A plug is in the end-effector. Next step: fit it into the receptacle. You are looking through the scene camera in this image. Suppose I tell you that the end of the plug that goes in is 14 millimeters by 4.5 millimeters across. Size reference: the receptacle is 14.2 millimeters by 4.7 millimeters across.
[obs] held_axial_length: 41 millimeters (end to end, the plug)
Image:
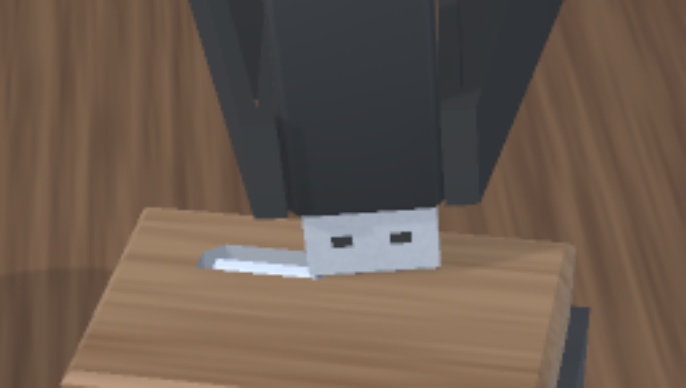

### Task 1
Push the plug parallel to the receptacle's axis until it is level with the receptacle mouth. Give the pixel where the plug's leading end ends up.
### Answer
(375, 265)
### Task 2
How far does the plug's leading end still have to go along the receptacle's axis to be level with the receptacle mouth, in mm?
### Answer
0.6 mm
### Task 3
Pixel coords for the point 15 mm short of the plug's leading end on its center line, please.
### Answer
(363, 138)
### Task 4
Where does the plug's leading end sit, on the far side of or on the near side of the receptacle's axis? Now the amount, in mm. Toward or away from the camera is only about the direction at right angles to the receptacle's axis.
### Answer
1.8 mm to the near side
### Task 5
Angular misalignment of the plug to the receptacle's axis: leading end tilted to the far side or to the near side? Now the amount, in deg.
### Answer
0.1° to the far side
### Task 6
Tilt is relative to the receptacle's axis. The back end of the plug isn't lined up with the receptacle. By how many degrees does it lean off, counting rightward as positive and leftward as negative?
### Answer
-4.1°
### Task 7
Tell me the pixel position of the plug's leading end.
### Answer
(374, 261)
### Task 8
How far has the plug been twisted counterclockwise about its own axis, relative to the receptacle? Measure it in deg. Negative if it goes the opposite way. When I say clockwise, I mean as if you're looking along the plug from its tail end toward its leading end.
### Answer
9.6
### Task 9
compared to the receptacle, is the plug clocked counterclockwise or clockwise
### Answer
counterclockwise
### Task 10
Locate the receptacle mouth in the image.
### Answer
(264, 260)
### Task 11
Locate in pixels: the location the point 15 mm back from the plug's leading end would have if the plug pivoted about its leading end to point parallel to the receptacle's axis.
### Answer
(373, 137)
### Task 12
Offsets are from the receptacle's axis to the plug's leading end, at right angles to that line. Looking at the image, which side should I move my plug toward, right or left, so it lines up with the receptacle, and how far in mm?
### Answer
Left, 11.9 mm
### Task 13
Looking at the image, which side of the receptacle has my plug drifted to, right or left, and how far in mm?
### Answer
Right, 11.9 mm
